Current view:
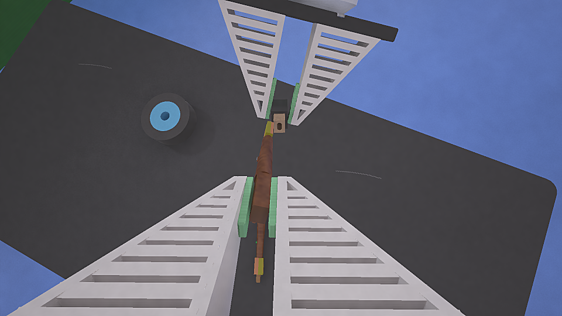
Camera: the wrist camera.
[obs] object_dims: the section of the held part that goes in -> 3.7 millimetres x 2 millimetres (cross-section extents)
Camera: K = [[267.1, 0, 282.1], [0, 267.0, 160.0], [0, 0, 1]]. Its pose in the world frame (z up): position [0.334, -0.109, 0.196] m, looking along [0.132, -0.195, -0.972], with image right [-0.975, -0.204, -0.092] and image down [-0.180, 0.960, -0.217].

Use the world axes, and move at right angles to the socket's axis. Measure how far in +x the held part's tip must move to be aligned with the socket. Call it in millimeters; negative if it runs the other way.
-5
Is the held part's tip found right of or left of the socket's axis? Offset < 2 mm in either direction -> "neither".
left
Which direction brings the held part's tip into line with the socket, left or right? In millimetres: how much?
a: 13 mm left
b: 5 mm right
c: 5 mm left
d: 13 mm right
b
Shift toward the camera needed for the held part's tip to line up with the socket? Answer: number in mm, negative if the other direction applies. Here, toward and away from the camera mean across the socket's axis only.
-2
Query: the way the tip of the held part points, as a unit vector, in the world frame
[0.20, -0.65, -0.74]
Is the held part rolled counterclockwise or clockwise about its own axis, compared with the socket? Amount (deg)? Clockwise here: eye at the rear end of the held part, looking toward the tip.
Can't tell exactly from this view: somewhere between 41 degrees clockwise and 4 degrees clockwise. I'd look again from closer, or from another side.
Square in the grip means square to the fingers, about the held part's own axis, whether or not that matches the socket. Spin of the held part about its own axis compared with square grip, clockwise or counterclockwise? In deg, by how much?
Unclear from this view: probably between 46 degrees clockwise and 9 degrees clockwise. I'd look again from closer, or from another side.
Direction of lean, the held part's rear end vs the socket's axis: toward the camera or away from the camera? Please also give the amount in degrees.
toward, 5 degrees
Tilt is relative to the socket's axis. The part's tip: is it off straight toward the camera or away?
Away, by 5°.
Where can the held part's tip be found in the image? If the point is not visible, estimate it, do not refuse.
[269, 123]
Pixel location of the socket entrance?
[279, 126]
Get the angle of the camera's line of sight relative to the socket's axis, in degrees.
27 degrees
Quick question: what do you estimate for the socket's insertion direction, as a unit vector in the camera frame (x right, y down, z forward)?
[0.00, -0.57, 0.82]
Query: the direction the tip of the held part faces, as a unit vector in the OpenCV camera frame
[0.00, -0.50, 0.87]
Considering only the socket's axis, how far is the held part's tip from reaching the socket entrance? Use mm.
1 mm
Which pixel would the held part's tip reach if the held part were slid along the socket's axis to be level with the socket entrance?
[269, 123]
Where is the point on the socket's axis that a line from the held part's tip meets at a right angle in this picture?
[279, 127]
